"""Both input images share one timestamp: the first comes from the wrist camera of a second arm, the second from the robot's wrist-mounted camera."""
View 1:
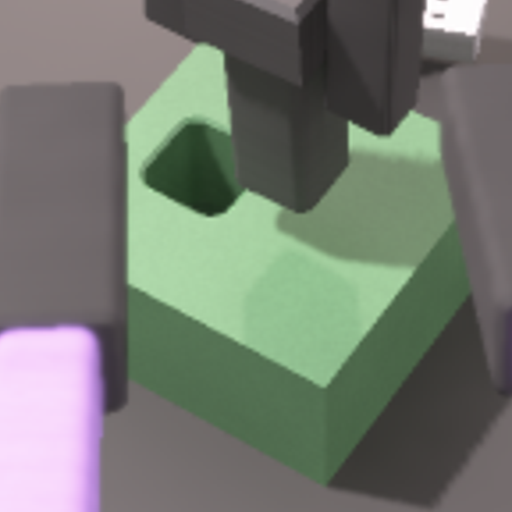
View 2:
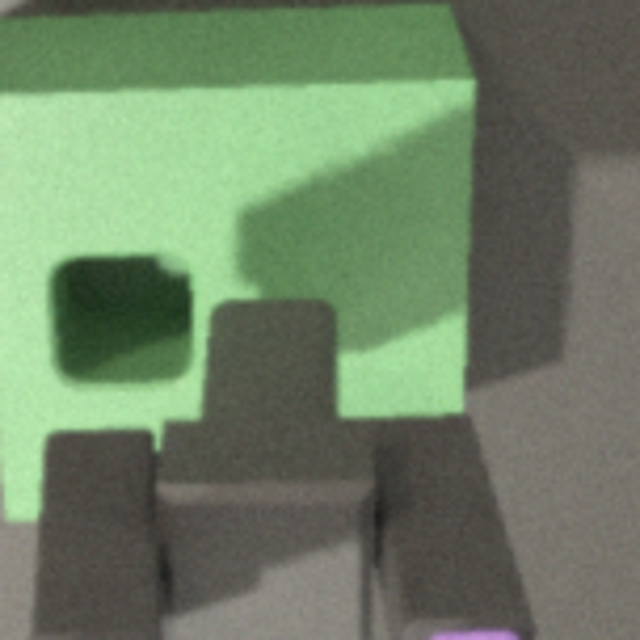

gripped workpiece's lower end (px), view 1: (292, 169)
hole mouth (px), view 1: (204, 165)
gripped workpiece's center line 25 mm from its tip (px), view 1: (282, 24)
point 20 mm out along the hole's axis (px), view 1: (197, 58)
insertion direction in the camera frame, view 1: [0.05, 0.62, 0.78]
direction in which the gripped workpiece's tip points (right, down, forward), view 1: [0.09, 0.64, 0.77]
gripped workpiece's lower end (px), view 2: (273, 357)
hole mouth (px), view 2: (123, 323)
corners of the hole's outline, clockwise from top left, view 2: (49, 260), (191, 256), (195, 383), (59, 387)
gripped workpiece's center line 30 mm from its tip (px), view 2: (267, 534)
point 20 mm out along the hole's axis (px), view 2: (115, 427)
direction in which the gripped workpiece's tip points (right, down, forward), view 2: [0.06, -0.51, 0.86]
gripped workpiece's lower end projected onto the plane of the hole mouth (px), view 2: (271, 318)
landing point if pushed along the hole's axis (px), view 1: (293, 209)
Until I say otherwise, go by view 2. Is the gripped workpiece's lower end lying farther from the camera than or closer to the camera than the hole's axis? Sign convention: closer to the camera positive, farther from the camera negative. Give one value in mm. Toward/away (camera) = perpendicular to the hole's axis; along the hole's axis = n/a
0.6
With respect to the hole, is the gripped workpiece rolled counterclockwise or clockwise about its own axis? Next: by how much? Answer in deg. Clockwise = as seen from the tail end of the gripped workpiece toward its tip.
0 deg
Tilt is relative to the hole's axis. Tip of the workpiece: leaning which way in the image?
Right
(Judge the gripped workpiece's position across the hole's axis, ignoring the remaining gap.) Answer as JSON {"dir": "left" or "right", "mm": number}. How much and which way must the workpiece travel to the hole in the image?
{"dir": "left", "mm": 13.2}
